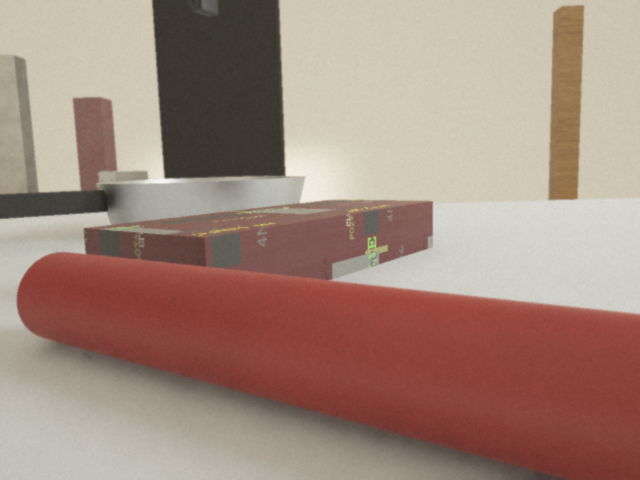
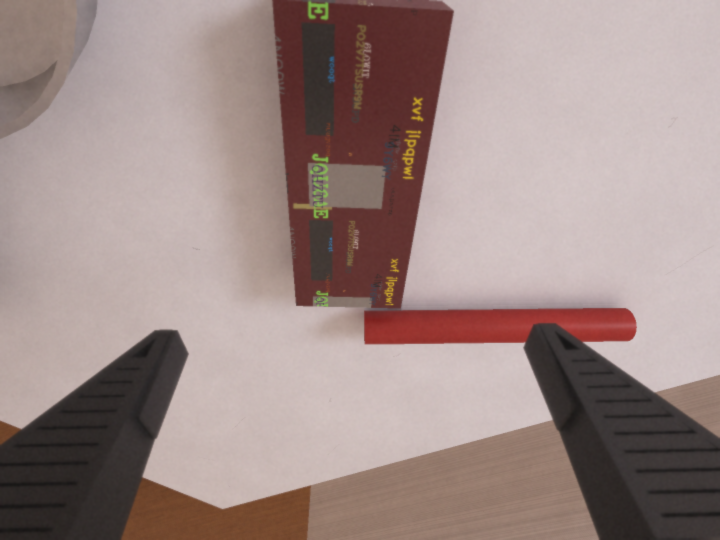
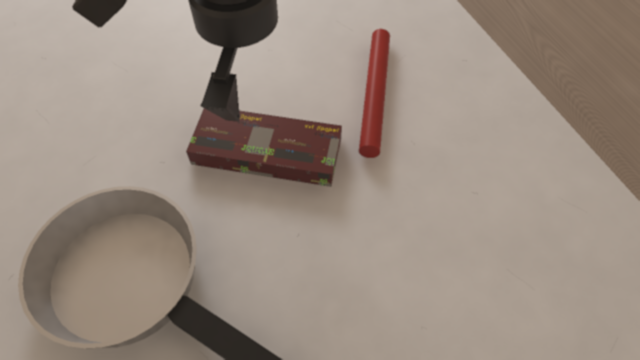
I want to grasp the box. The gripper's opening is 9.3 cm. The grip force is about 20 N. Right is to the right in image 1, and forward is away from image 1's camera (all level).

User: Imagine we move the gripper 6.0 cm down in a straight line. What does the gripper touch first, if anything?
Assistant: Nothing
